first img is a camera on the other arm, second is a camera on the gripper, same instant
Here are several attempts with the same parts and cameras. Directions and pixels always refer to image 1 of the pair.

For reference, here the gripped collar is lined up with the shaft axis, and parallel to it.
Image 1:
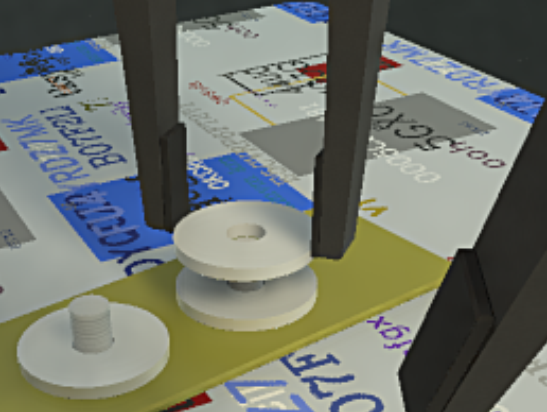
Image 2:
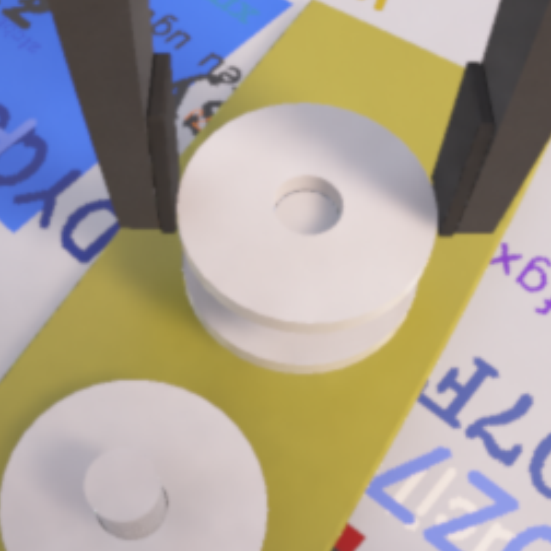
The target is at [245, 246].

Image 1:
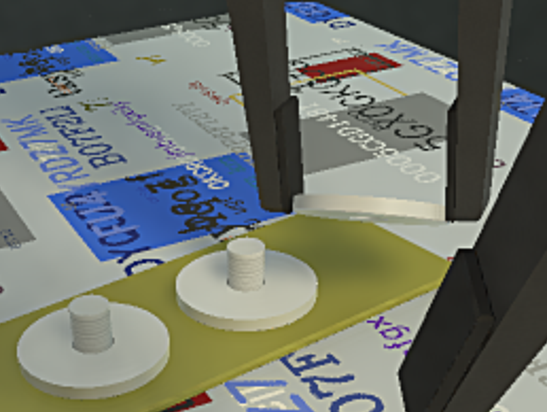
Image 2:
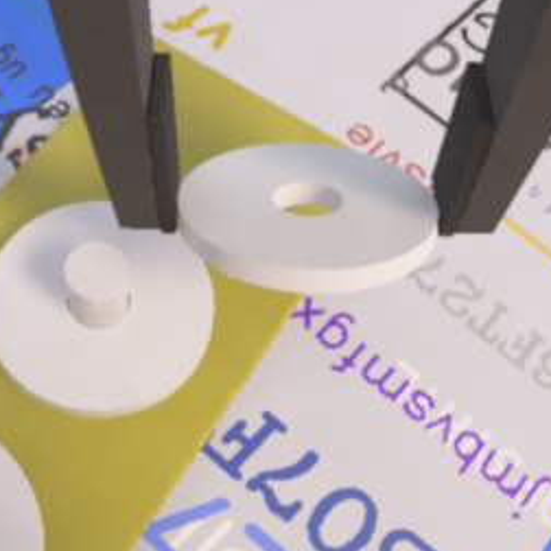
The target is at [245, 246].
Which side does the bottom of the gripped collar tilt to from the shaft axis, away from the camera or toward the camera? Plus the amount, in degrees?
toward, 29.2 degrees

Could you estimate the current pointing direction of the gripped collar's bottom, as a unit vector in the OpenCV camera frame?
[-0.09, 0.99, 0.13]

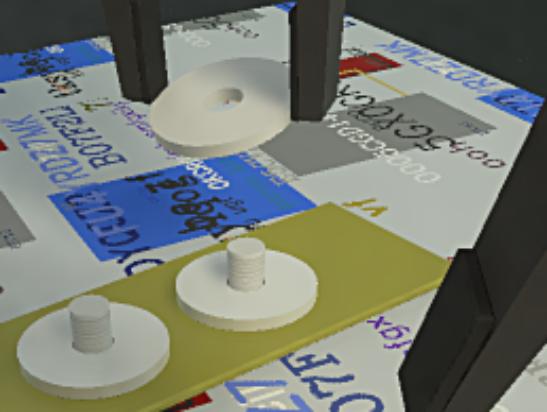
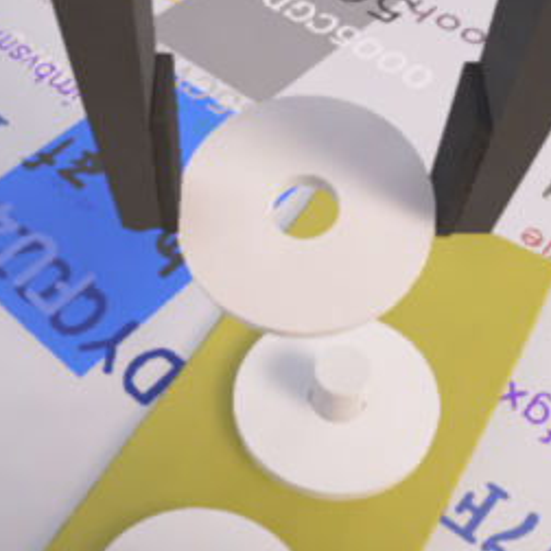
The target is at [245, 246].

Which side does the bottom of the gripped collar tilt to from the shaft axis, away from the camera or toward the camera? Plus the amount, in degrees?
away, 12.0 degrees

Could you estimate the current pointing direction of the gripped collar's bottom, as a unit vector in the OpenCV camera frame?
[0.26, 0.66, 0.71]

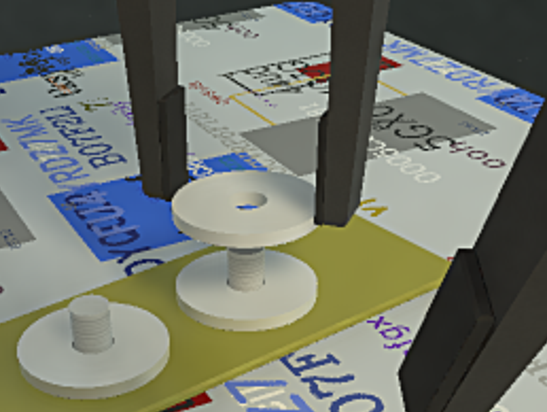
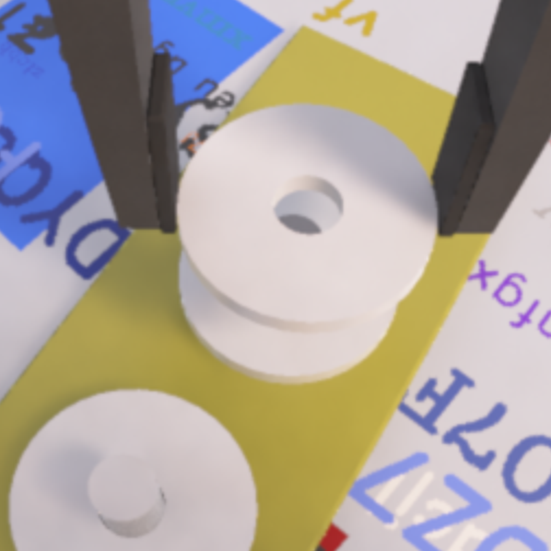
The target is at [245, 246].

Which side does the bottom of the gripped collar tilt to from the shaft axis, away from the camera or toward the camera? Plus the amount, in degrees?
toward, 0.8 degrees

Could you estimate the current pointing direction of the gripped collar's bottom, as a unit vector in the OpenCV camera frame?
[0.06, 0.82, 0.57]

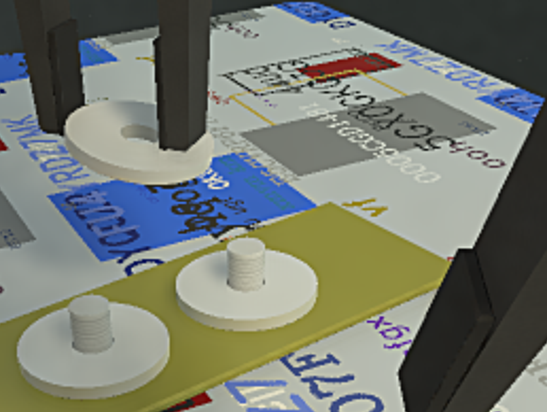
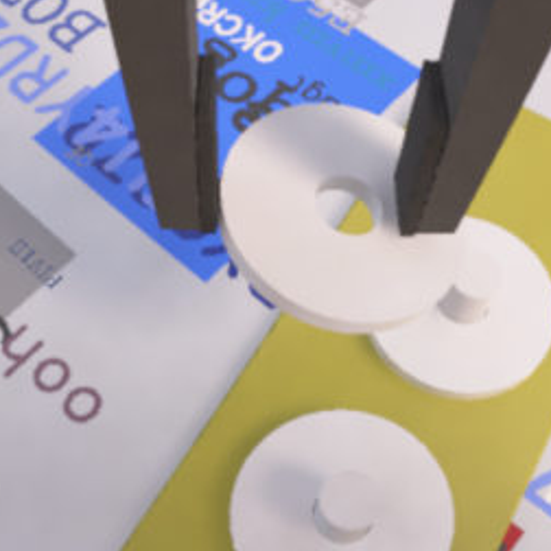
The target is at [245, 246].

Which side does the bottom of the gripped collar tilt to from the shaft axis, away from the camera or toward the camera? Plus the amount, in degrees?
away, 4.4 degrees

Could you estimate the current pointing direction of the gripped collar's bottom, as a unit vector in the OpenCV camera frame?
[-0.14, 0.75, 0.64]
